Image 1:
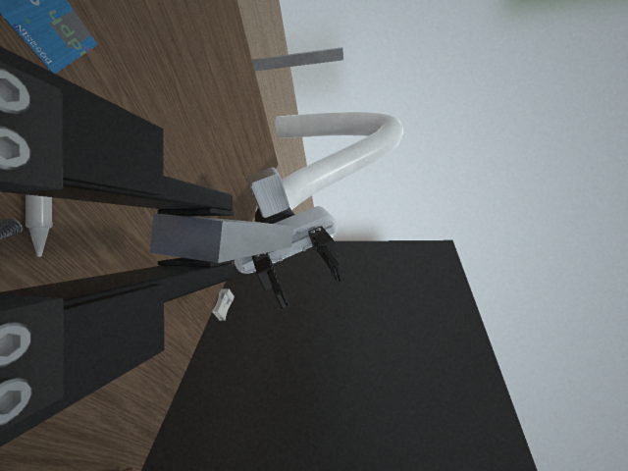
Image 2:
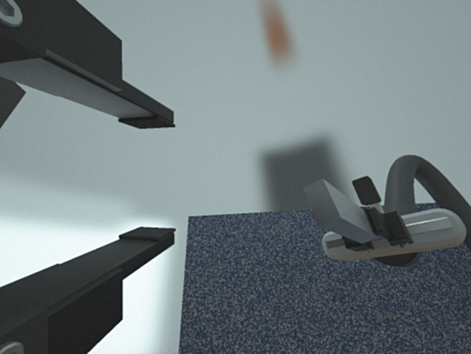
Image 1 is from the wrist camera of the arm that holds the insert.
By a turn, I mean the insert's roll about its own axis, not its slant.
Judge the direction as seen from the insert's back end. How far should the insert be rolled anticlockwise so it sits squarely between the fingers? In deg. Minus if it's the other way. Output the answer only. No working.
7

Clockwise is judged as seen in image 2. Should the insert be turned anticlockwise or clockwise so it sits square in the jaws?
clockwise

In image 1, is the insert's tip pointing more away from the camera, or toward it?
away
